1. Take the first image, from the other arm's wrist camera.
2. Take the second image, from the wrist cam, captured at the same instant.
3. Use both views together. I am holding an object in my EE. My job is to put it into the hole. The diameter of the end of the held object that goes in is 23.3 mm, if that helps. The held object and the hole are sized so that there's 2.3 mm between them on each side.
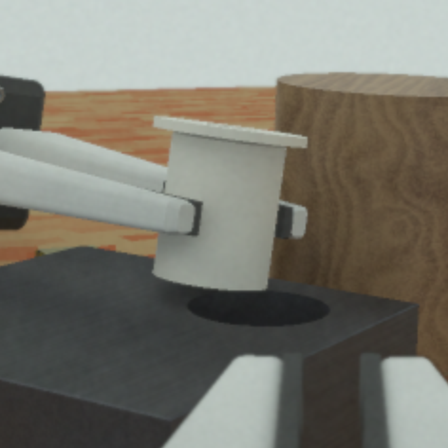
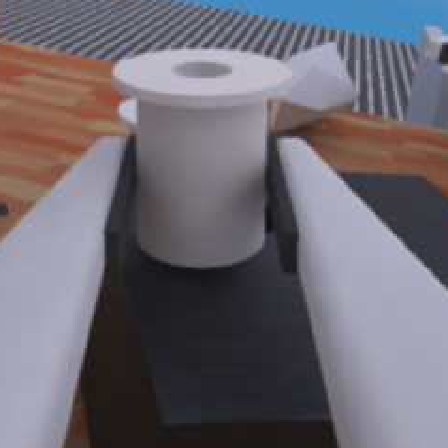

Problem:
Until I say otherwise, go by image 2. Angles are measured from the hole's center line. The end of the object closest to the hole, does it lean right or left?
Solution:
It leans right.
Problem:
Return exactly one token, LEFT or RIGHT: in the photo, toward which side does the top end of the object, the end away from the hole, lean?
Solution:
LEFT
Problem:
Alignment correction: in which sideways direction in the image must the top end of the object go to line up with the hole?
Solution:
Right
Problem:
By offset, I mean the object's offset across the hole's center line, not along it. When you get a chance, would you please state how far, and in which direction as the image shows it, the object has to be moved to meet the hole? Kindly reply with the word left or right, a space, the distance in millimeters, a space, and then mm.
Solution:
right 1 mm
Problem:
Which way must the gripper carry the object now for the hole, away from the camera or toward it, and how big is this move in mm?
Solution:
Away from the camera, 17 mm.
